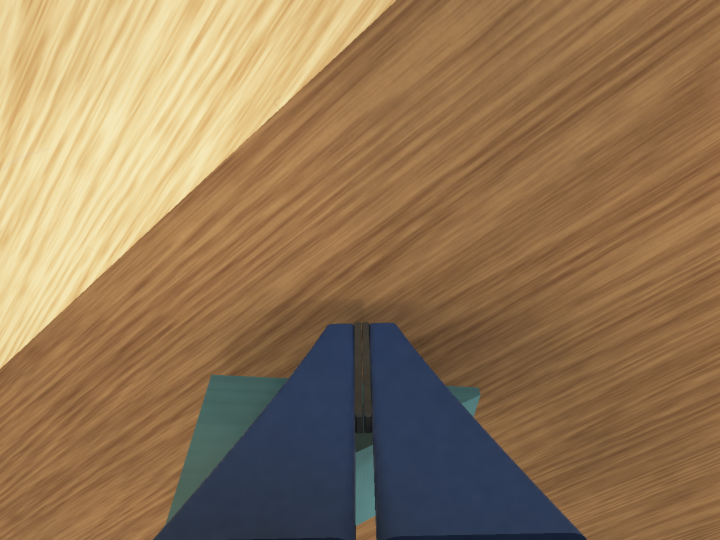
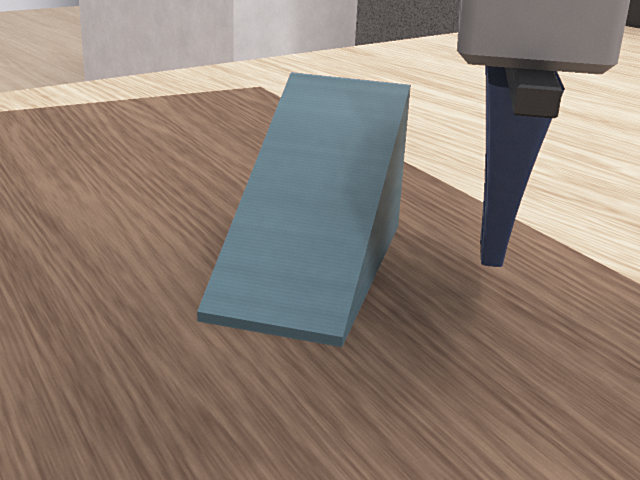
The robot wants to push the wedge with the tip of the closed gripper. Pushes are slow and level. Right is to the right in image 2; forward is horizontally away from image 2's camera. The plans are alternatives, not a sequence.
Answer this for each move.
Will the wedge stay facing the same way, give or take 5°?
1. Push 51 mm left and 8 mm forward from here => No.
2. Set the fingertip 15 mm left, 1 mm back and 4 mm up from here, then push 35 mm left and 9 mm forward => No.
